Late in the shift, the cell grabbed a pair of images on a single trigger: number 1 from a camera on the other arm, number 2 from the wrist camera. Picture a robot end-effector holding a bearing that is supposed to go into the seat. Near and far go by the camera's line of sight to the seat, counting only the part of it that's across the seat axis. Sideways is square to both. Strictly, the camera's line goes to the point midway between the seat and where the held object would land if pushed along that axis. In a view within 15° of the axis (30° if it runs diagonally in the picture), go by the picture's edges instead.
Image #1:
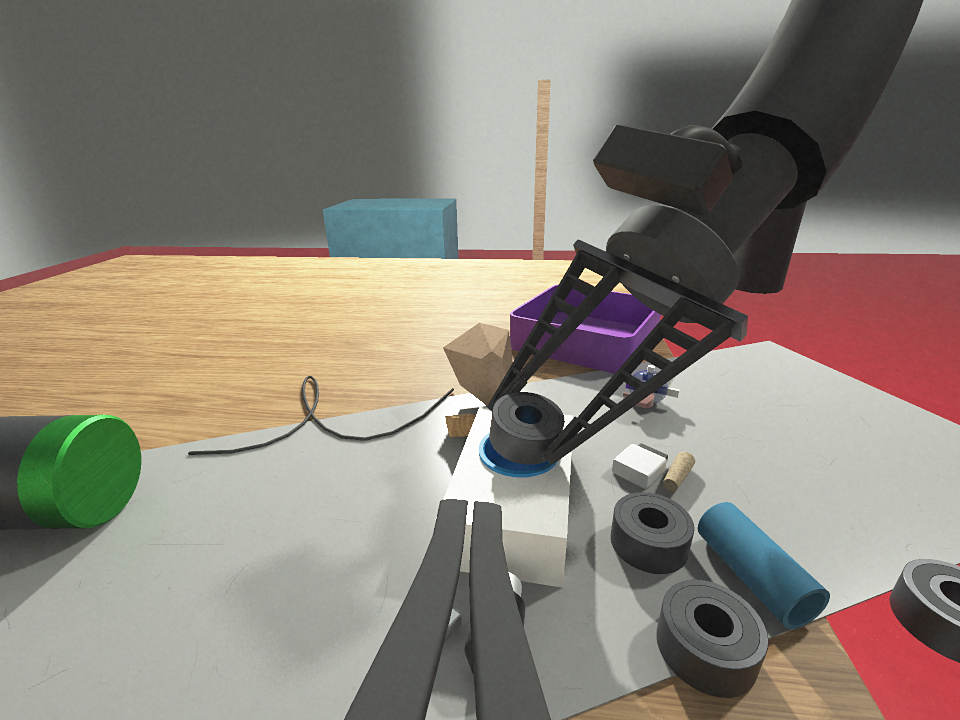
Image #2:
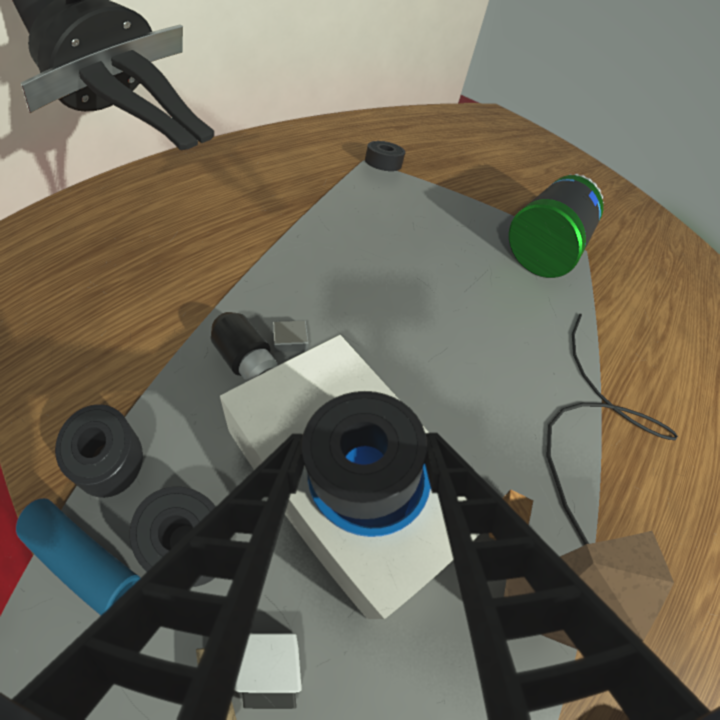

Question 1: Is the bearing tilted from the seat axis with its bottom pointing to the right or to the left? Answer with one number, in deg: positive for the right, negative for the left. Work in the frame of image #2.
11
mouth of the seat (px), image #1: (519, 448)
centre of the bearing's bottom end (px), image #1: (524, 438)
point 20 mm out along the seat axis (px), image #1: (519, 420)
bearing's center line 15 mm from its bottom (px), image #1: (527, 419)
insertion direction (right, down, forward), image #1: [0.02, 0.90, 0.43]
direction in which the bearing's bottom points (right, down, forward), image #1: [-0.09, 0.82, 0.57]
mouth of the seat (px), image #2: (371, 474)
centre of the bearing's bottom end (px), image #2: (365, 465)
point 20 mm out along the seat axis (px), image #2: (381, 454)
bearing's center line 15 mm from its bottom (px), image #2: (364, 447)
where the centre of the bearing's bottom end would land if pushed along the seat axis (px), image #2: (360, 473)
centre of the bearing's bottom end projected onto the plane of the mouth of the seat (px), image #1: (523, 451)
